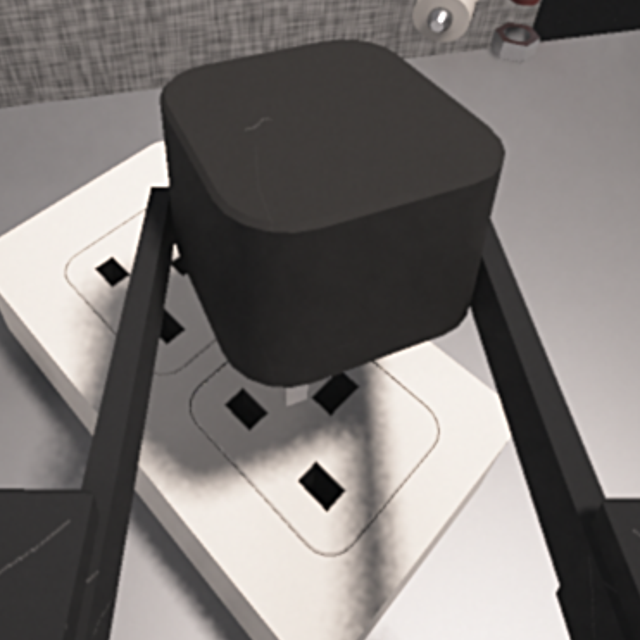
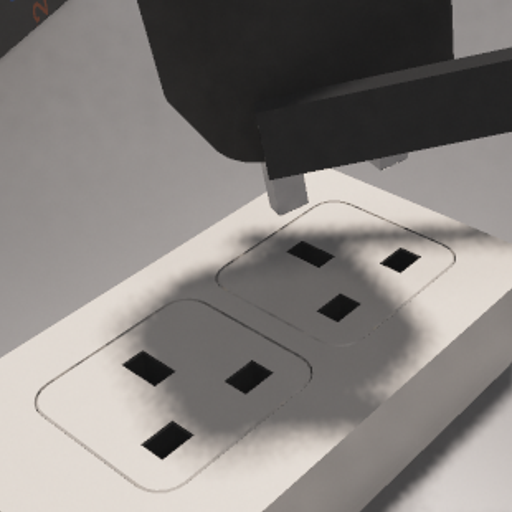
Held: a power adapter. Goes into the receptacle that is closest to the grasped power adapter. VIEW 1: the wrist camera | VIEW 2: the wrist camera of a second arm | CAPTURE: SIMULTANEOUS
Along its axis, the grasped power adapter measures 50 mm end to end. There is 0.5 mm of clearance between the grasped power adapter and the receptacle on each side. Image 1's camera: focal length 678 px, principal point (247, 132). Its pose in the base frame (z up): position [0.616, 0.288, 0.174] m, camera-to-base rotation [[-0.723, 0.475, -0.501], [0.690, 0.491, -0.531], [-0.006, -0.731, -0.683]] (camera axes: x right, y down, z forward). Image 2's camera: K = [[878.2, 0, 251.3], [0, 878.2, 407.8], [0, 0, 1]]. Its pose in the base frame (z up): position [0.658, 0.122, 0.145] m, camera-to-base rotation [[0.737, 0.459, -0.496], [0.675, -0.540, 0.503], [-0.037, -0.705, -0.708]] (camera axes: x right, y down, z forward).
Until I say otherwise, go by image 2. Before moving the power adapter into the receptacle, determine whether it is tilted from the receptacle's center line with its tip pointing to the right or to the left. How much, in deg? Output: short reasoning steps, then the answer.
Tip at (316, 164)
30 mm back along its center line: (291, 15)
If it were straight, that would be at (319, 10)
The difference has a component of 26.9 px to the left
At about 5.7 px/mm, that's 26.9 / 5.7 = 4.7 mm
Its rear end leans asin(4.7 / 30) = 9° that way, so its tip points to the right
Final answer: 9° right

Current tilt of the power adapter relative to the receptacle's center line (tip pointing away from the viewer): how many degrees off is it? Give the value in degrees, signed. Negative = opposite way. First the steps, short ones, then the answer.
If it were straight, the power adapter would be seen about 60° from end-on
It's seen about 59° from end-on
Its rear end leans 60 - 59 = 1° toward the viewer, so its tip points away from the viewer
Final answer: +1

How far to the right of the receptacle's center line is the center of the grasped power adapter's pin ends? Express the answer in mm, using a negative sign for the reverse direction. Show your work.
Tip at (316, 164), receptacle at (336, 266)
Gap along the axis ≈ 26.6 mm
Pushed straight in, it lands at (314, 272)
Its miss has a component of 21.6 px to the left
Scale that way ≈ 4.52 px/mm
Offset = 21.6 / 4.52 = 4.8 mm
Final answer: -4.8

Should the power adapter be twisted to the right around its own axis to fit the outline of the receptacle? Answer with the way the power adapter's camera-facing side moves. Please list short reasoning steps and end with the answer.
Across its tip, its midline runs from (253, 192) to (377, 137)
Matched to the receptacle, that would run from (270, 201) to (359, 129)
So it's rolled about 22° to the left
Final answer: yes

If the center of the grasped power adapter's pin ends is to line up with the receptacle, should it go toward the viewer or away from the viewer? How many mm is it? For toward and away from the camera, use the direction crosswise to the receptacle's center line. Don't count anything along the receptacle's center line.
2.4 mm away

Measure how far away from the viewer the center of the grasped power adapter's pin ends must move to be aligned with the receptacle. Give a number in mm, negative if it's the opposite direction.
+2.4
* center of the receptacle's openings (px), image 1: (312, 414)
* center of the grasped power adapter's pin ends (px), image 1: (310, 328)
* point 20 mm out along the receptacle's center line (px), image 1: (318, 369)
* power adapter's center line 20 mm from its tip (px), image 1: (313, 254)
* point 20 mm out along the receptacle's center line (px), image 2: (339, 187)
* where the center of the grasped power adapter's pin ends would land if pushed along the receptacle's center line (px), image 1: (303, 392)
